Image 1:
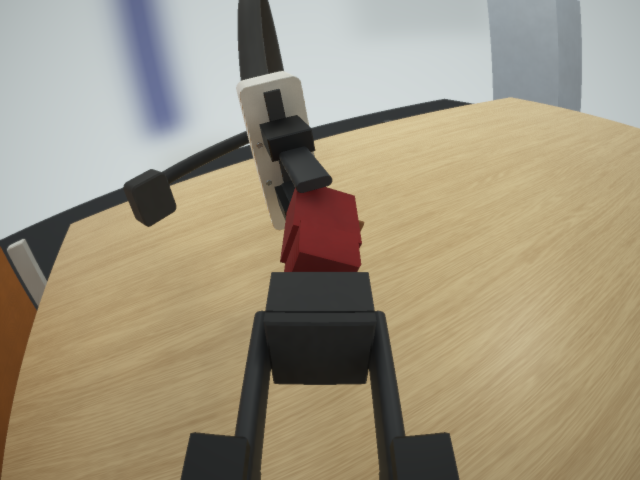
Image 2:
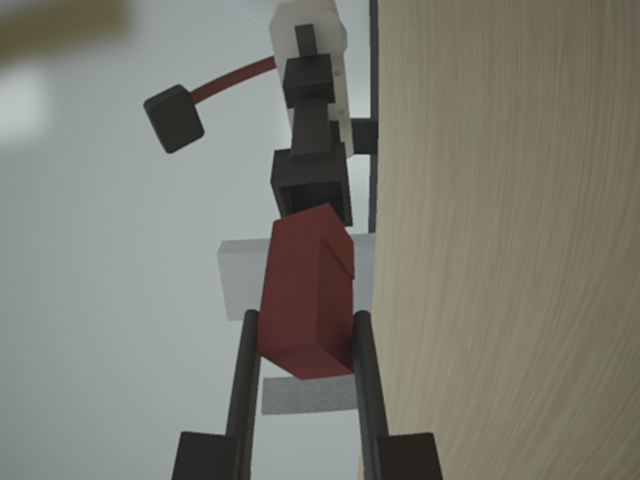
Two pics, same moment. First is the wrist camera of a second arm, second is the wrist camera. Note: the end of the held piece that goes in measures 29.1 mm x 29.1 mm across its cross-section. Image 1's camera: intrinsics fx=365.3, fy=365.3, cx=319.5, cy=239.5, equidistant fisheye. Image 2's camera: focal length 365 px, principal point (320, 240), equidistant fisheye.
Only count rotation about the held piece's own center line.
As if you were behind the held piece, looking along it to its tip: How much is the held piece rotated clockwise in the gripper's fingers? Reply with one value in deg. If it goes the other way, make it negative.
-28
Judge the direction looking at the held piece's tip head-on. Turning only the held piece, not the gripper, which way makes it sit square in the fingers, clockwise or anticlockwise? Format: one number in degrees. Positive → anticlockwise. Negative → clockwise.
28
